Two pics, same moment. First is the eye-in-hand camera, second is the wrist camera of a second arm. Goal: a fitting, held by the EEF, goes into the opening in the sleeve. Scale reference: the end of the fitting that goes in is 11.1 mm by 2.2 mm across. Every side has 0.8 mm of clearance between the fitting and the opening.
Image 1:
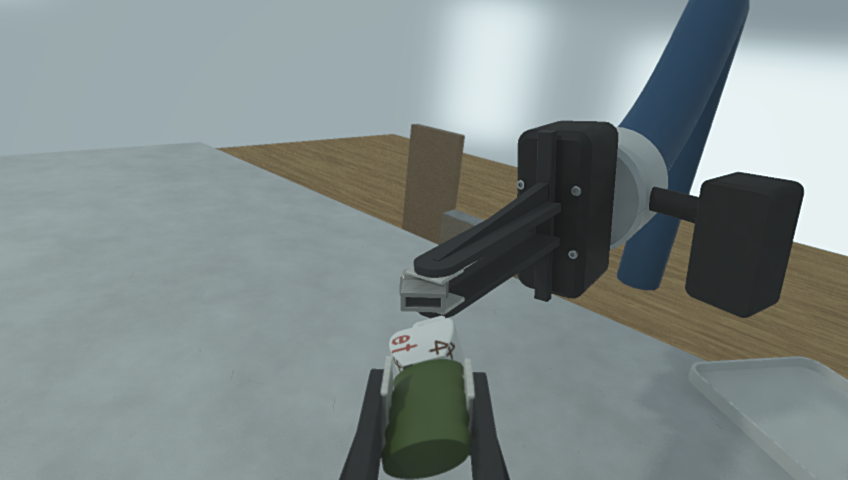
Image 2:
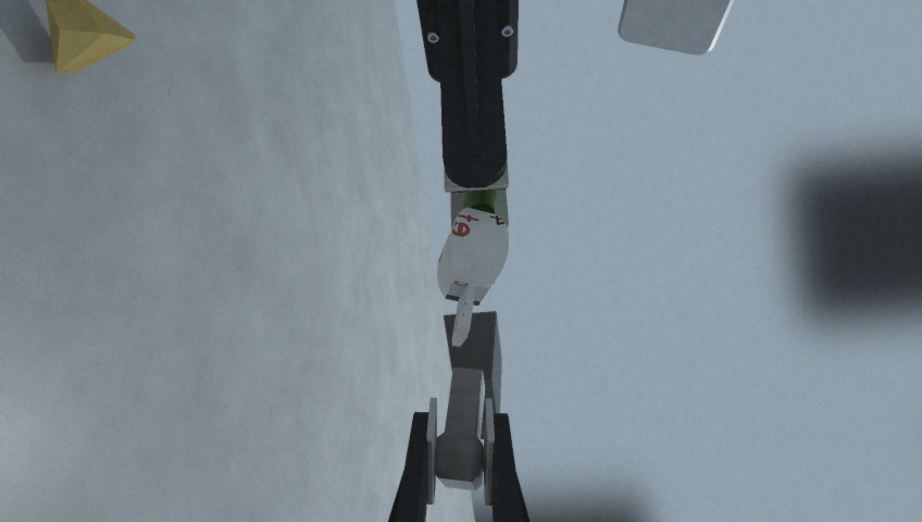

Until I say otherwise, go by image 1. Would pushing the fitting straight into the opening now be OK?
Not yet. Twist the fitting 18° clockwise, as seen from its tail end. Shift the fitting 3 mm to the left and 3 mm nearer to the camera. Then slide it straight in.
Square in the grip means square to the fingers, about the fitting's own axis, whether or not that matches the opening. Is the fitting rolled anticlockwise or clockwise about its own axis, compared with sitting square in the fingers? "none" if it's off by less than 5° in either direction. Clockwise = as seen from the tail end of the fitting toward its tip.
Anticlockwise
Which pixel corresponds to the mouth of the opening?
(423, 302)
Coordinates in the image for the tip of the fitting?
(429, 321)
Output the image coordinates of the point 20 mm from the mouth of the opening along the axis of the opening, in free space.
(421, 326)
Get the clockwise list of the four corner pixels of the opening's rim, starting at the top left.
(405, 297), (441, 298), (440, 308), (405, 307)
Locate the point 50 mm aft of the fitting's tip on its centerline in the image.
(427, 406)
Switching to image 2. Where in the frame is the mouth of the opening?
(469, 378)
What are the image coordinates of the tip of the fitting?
(459, 342)
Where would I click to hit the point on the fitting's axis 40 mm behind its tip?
(478, 211)
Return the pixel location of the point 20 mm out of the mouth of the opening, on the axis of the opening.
(478, 304)
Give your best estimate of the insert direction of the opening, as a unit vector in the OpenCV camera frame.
[-0.12, 0.86, -0.49]
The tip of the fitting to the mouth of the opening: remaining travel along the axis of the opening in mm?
8 mm
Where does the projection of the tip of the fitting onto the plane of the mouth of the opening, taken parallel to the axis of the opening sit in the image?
(455, 374)
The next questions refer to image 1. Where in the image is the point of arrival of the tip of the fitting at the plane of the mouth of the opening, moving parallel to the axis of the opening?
(430, 311)
